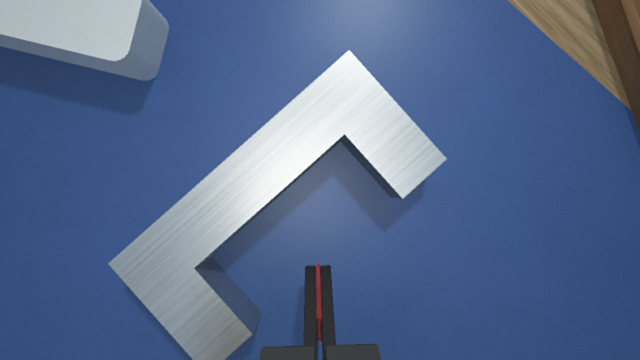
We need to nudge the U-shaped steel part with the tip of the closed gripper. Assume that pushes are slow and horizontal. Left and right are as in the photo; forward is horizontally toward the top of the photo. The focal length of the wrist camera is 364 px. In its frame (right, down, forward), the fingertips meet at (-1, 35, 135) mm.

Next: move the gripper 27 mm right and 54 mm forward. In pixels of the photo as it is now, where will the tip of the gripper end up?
(391, 130)

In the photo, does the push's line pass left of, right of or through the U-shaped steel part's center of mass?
Right of it

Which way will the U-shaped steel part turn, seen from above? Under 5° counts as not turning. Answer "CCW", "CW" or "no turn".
CCW

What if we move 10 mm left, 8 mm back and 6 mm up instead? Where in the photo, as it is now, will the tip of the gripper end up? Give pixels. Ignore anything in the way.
(289, 300)

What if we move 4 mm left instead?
(307, 274)

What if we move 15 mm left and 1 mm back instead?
(278, 278)

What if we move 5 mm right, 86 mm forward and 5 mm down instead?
(331, 48)
